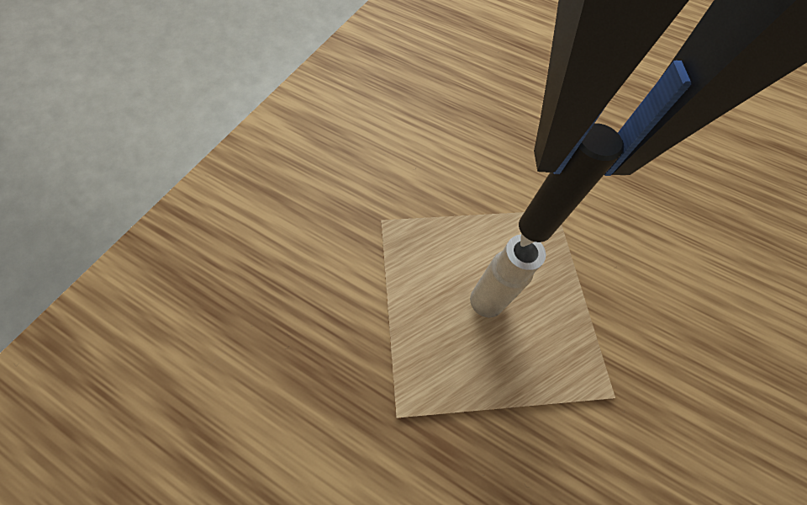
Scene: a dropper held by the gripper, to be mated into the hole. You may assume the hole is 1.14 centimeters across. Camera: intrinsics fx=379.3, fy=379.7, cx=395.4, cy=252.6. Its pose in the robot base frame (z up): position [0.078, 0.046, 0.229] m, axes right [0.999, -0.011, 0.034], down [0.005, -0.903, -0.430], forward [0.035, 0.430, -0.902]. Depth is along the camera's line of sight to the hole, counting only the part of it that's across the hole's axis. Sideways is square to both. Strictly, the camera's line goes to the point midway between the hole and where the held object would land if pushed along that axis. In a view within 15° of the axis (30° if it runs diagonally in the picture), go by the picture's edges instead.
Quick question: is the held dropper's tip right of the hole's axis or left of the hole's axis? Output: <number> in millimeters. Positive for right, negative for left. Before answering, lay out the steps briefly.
Tip at (522, 244), hole at (526, 251)
Gap along the axis ≈ 3.2 mm
Pushed straight in, it lands at (520, 247)
Its miss has a component of 7.0 px left
Scale that way ≈ 2.24 px/mm
Offset = 7.0 / 2.24 = 3.1 mm
Final answer: -3.1

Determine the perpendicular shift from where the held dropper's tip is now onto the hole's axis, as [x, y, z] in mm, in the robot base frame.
[2.4, -2.0, 0.0]

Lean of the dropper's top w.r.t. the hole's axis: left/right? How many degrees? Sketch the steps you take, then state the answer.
Tip at (522, 244)
50 mm back along its center line: (572, 177)
If it were straight, that would be at (572, 177)
The difference has a component of 0.0 px right
At about 3.09 px/mm, that's 0.0 / 3.09 = 0.0 mm
Its top leans asin(0.0 / 50) = 0° that way
Final answer: 0 degrees

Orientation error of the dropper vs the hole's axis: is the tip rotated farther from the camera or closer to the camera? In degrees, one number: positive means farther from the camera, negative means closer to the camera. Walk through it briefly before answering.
Tip at (522, 244)
50 mm back along its center line: (572, 177)
If it were straight, that would be at (572, 177)
The difference has a component of 0.0 px closer to the camera
At about 2.32 px/mm, that's 0.0 / 2.32 = 0.0 mm
Its top leans asin(0.0 / 50) = 0° that way
Final answer: 0

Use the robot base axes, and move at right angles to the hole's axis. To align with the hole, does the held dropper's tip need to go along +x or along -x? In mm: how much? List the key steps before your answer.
Move right ≈ 3.1 mm, along [0.76, -0.65, 0.00]
Move farther from the camera ≈ 0.0 mm, along [0.65, 0.76, 0.00]
x: 3.1 × 0.76 + 0.0 × 0.65 = 2.4 mm
Final answer: 2.4 mm +x

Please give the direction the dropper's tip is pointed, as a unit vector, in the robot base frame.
[0.00, 0.00, -1.00]
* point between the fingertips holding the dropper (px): (579, 165)
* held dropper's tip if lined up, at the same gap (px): (528, 248)
